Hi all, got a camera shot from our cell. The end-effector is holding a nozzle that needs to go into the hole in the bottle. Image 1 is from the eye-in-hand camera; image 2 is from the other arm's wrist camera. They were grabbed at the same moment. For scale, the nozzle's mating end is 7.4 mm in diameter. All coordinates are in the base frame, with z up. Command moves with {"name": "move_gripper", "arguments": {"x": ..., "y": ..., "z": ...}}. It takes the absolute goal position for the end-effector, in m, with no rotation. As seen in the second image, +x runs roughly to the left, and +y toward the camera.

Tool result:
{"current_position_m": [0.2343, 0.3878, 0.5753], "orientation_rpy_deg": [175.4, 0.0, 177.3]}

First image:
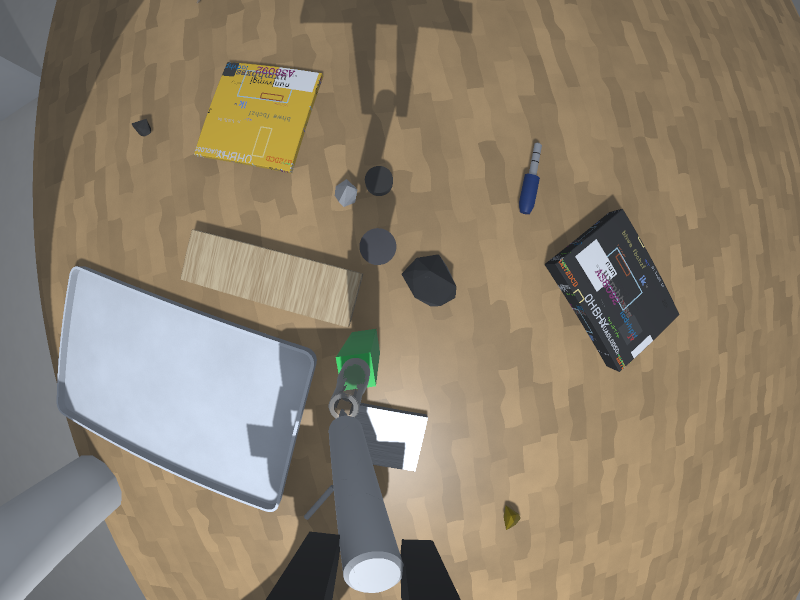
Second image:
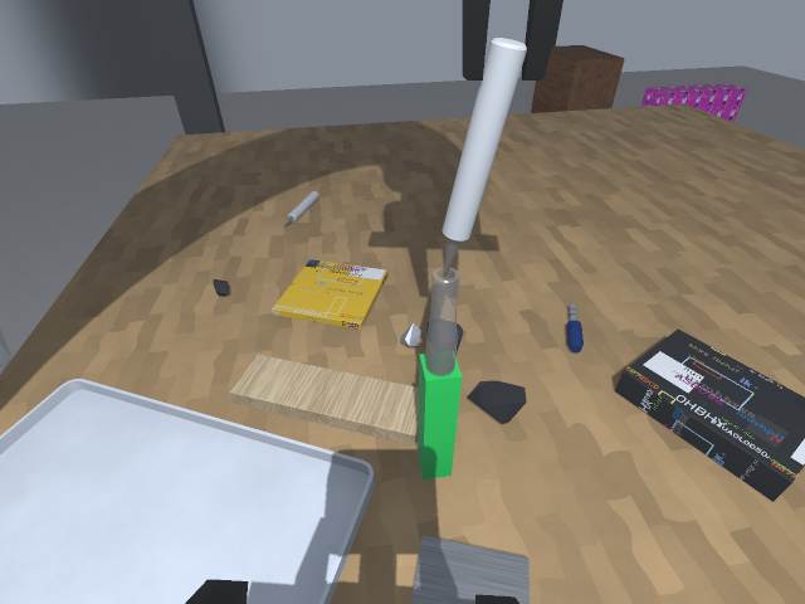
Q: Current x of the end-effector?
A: 0.2343 m

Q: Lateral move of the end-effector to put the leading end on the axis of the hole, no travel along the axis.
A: {"name": "move_gripper", "arguments": {"x": 0.2339, "y": 0.3871, "z": 0.5753}}

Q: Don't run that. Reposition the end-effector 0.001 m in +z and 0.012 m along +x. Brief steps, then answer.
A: Now at [0.2343, 0.3878, 0.5753]
Move by [0.0120, 0.0000, 0.0010]
x: 0.2343 + 0.0120 = 0.2463
y: 0.3878 + 0.0000 = 0.3878
z: 0.5753 + 0.0010 = 0.5763
So: {"name": "move_gripper", "arguments": {"x": 0.2463, "y": 0.3878, "z": 0.5763}}
